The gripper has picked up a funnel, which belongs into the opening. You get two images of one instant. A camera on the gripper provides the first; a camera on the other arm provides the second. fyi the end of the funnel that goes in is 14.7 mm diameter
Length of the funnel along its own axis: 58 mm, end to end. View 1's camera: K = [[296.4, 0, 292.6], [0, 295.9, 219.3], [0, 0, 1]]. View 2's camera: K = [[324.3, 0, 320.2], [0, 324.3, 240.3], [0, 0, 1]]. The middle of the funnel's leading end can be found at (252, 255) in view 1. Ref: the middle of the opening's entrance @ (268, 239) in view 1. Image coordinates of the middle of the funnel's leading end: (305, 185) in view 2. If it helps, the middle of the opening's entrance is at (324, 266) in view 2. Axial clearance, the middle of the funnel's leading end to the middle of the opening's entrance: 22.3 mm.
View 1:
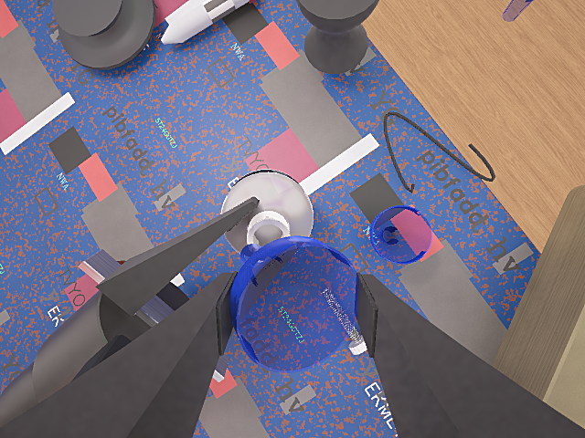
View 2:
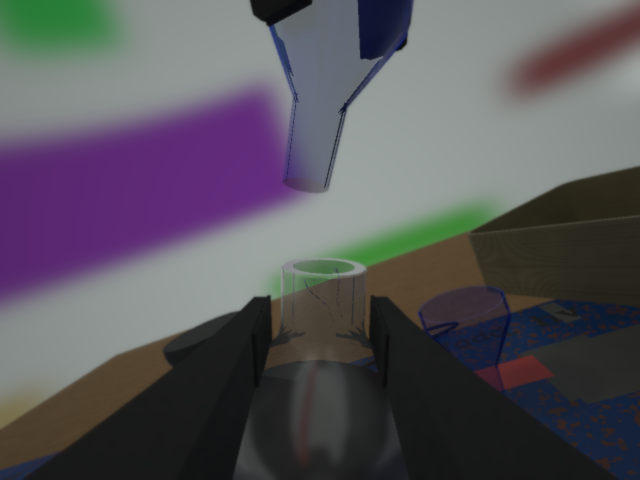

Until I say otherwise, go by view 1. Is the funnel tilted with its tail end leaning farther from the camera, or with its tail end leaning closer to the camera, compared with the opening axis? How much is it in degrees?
Closer, 5.3°
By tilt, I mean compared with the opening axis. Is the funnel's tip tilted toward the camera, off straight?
No.
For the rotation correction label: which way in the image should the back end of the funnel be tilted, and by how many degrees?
Left, 17.4°
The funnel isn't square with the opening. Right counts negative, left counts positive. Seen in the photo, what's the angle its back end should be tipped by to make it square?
17.4°
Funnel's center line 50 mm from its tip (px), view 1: (294, 299)
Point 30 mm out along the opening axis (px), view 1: (269, 261)
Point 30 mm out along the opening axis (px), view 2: (326, 157)
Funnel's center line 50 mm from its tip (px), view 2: (336, 12)
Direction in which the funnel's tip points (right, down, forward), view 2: [-0.17, 0.98, -0.13]
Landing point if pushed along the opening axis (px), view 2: (304, 270)
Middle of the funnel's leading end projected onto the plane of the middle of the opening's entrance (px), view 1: (253, 240)
